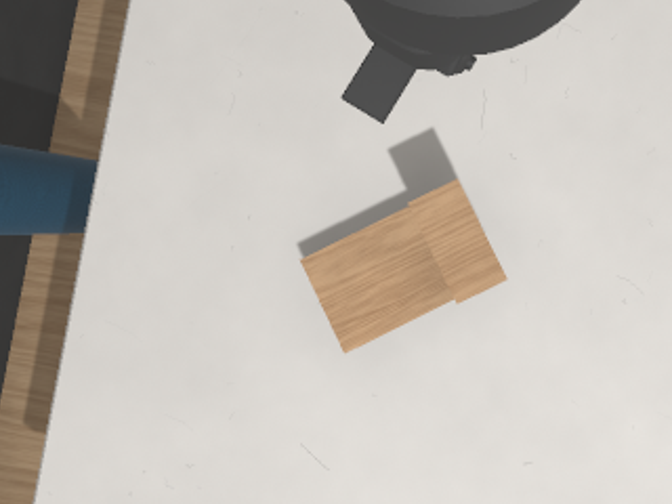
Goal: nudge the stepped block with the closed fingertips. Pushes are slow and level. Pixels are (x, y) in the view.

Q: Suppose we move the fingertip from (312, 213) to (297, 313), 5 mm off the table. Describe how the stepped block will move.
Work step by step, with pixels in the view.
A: In the view, it goes mostly down.
The center of mass is at (425, 256).
The push's line passes left of the center of mass.
Pushing down, left of the center of mass, turns it counterclockwise.
Answer: It slides, and turns counterclockwise by about 25° (seen from above).
